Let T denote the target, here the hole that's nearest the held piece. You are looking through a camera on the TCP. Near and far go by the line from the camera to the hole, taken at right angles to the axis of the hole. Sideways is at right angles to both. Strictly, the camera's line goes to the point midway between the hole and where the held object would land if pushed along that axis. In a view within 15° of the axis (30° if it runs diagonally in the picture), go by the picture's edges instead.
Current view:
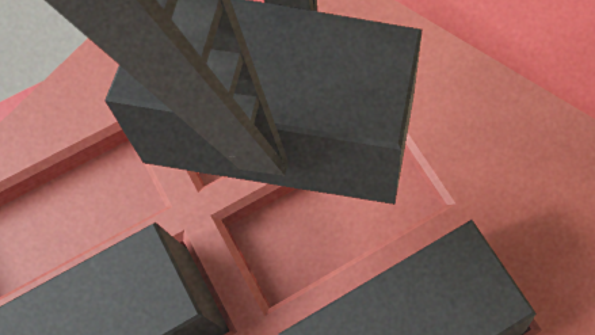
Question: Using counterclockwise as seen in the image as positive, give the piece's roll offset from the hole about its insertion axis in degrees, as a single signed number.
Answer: -40

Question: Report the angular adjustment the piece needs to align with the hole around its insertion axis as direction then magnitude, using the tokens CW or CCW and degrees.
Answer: CCW 40

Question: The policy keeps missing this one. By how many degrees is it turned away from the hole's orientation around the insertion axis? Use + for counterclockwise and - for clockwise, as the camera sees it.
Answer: -40°

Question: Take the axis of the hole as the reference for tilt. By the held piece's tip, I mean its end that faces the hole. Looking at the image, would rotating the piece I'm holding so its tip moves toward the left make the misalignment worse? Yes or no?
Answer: Yes

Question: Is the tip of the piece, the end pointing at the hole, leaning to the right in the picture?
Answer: No

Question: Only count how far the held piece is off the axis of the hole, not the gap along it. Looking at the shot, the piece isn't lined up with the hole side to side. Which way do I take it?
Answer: Right

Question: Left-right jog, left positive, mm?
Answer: -2.6 mm

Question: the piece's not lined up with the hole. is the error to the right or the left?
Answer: to the left

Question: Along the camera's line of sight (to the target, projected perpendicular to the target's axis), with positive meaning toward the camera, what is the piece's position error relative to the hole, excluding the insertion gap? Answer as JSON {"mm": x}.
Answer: {"mm": -4.5}

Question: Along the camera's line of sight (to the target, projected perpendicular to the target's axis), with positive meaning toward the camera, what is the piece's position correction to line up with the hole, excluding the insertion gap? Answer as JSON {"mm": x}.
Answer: {"mm": 4.5}

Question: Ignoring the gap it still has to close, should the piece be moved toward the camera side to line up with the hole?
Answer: Yes
